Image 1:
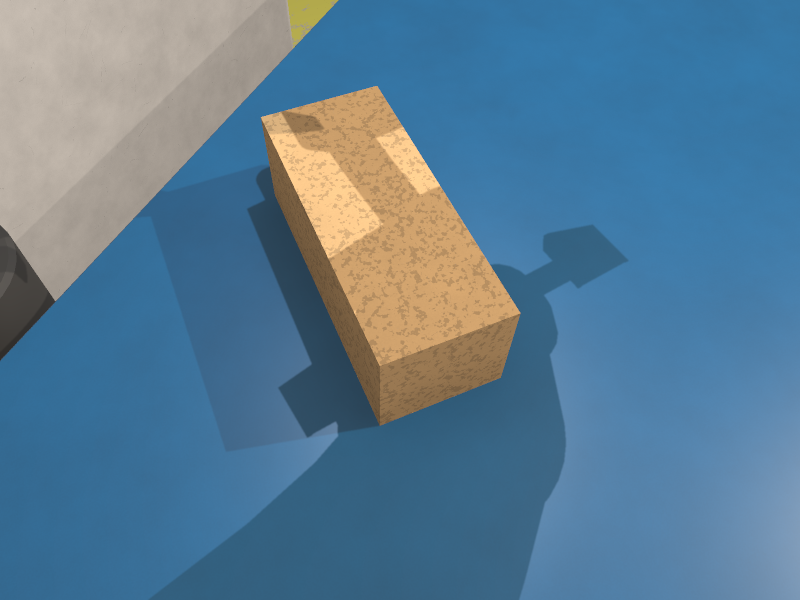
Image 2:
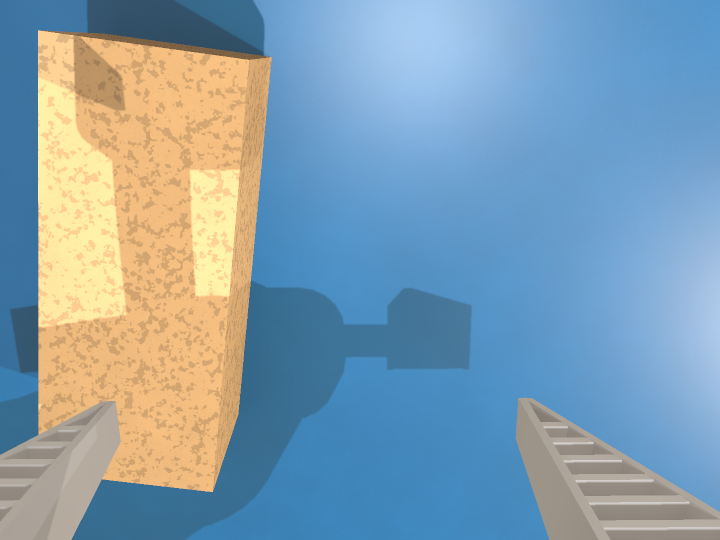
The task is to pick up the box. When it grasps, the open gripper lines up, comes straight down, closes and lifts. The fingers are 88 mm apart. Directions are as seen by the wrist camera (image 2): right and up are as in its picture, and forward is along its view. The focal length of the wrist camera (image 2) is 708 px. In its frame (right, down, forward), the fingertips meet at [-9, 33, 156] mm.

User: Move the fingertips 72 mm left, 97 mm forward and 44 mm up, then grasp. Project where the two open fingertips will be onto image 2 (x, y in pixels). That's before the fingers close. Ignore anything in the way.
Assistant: [8, 240] and [254, 238]

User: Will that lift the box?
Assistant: No
